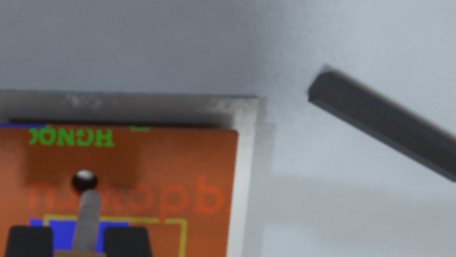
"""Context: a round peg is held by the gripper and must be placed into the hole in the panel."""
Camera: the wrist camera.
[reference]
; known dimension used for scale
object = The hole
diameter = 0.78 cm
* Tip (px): (91,199)
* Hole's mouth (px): (85,184)
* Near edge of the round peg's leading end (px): (91,190)
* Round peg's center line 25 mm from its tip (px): (84,244)
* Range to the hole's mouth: 21.0 cm
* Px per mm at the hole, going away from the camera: 3.2
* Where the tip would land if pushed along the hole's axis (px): (91,189)
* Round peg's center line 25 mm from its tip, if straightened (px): (93,245)
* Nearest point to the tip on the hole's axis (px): (85,194)
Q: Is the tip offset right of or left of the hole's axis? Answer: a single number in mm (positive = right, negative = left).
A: 1.7
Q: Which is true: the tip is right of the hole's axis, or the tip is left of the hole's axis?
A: Right
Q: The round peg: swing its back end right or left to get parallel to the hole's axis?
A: Right
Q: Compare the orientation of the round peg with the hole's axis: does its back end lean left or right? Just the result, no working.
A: Left
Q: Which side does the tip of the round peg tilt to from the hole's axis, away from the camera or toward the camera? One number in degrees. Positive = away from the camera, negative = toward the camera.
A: 0
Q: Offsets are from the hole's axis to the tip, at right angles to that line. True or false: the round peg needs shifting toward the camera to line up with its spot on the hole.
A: True
